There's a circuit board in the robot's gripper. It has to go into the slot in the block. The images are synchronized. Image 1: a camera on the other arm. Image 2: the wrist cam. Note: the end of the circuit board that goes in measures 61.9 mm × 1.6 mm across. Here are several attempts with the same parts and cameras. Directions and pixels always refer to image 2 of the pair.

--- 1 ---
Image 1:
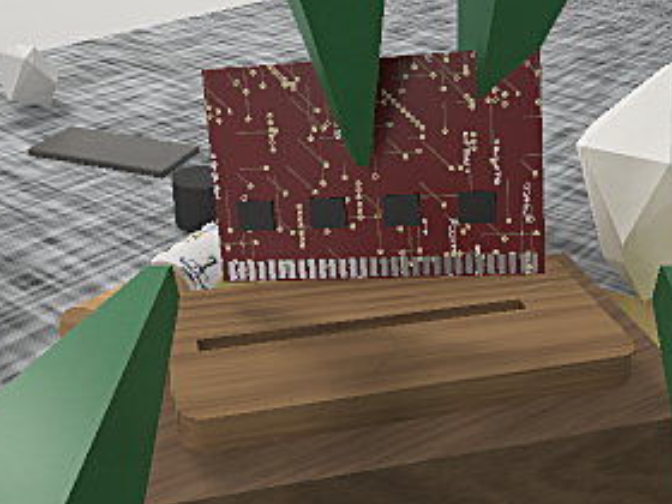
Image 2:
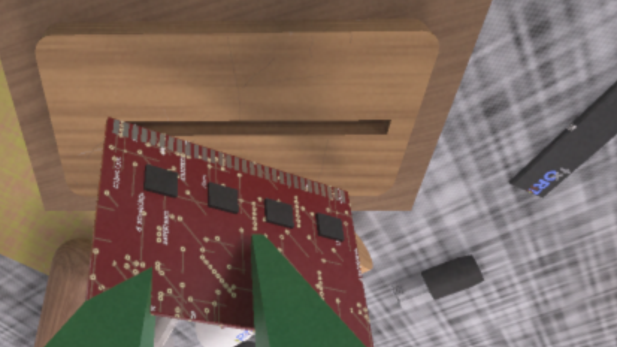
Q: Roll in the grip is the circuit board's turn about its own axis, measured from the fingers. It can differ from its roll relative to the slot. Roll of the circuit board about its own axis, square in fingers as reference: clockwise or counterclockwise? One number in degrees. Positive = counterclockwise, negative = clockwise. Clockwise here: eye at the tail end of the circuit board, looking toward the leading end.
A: -26.1
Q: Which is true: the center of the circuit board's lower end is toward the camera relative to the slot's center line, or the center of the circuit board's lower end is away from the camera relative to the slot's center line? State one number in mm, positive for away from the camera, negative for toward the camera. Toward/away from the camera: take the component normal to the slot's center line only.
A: 2.9
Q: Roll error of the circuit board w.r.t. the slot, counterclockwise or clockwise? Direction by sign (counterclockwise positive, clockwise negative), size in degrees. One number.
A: -26.1
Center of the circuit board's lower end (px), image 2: (238, 159)

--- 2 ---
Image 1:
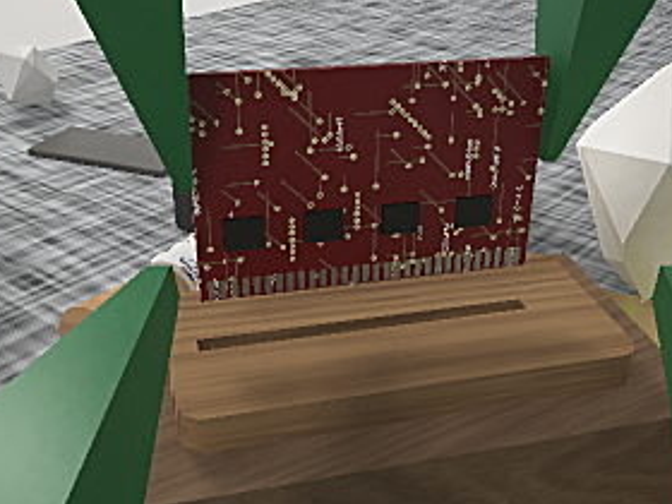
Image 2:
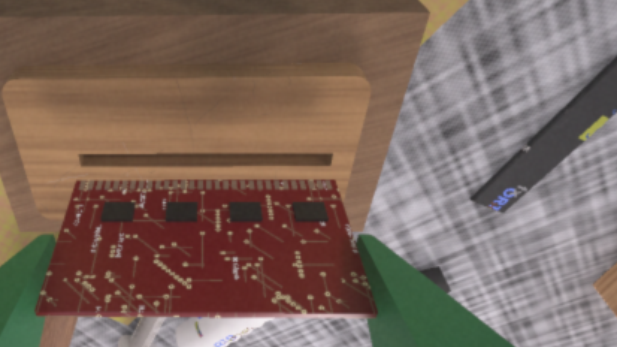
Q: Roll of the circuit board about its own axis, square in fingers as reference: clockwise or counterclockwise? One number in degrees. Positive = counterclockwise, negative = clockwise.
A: 0.0
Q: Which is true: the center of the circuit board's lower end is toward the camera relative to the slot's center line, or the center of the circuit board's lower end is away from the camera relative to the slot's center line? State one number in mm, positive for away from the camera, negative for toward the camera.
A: 0.0
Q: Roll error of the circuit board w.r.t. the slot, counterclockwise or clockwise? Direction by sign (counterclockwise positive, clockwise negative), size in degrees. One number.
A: 0.0
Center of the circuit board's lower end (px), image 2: (204, 181)

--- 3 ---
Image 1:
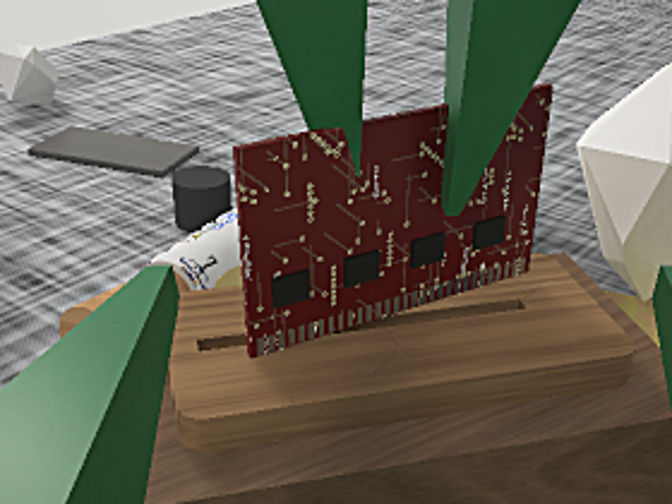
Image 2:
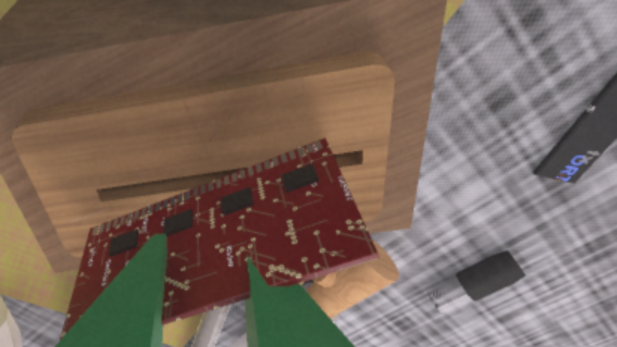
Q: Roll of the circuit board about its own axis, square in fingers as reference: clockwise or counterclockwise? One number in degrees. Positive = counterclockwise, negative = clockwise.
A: 23.5
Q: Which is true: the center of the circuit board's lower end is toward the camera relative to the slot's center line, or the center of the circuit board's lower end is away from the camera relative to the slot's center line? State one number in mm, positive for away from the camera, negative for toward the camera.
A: 2.0
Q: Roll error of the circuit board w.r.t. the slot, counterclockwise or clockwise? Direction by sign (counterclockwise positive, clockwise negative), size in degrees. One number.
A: 13.8
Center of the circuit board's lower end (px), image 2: (200, 188)
